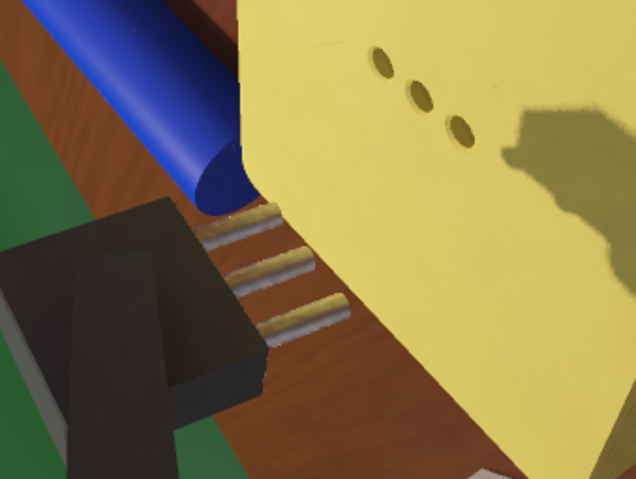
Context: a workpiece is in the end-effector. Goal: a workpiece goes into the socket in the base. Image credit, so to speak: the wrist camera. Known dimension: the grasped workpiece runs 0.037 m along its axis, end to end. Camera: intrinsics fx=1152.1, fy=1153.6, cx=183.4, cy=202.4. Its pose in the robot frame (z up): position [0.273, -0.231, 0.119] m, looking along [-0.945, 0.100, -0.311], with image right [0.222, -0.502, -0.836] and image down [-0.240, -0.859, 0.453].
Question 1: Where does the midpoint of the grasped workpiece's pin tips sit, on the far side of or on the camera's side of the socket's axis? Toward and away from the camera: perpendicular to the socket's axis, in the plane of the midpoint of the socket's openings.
Camera's side
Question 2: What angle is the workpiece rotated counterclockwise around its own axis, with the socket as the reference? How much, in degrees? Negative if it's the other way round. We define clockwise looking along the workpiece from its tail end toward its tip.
0
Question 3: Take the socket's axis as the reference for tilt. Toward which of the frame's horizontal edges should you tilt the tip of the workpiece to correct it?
Toward the top edge
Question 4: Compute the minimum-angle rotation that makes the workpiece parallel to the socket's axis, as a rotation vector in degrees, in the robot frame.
[9, -3, 0]
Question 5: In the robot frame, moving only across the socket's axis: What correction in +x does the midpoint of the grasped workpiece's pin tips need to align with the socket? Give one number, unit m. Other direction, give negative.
-0.004
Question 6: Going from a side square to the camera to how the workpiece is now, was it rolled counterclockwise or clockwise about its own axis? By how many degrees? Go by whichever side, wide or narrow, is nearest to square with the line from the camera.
Counterclockwise, 34°
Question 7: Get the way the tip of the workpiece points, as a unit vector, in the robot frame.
[-0.04, -0.16, -0.99]
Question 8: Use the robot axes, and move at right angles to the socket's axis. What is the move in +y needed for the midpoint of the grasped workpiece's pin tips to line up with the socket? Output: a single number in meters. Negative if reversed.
0.011
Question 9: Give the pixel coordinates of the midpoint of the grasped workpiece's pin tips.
(308, 257)
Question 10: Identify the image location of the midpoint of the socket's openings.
(419, 98)
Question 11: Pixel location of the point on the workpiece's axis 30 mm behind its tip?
(81, 341)
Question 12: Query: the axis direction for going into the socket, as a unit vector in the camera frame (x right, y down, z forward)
[0.84, -0.45, 0.31]
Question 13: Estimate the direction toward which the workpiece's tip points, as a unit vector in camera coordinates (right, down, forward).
[0.90, -0.30, 0.33]
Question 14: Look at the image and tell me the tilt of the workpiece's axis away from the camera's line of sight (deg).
66°
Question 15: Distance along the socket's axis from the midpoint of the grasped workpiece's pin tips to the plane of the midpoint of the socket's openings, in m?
0.027 m
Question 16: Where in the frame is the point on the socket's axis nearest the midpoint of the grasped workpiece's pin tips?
(253, 189)
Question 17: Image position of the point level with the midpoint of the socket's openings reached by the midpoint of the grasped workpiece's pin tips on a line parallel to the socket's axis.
(476, 160)
